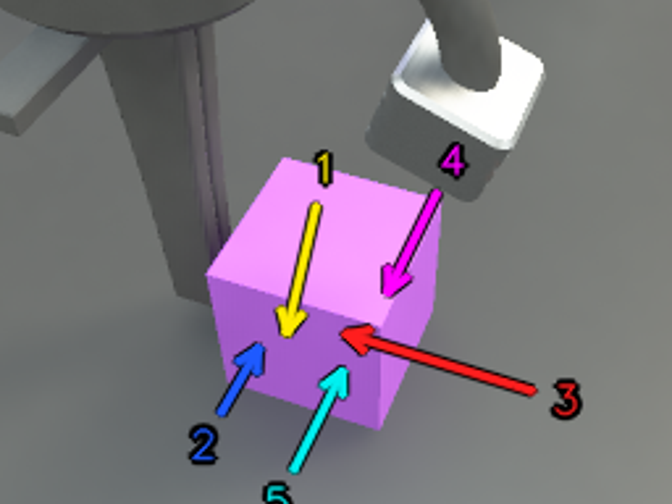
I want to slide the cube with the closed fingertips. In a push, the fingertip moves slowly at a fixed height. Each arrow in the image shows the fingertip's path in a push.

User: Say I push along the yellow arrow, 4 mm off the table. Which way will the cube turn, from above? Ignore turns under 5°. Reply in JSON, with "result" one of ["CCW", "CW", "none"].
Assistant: {"result": "CCW"}
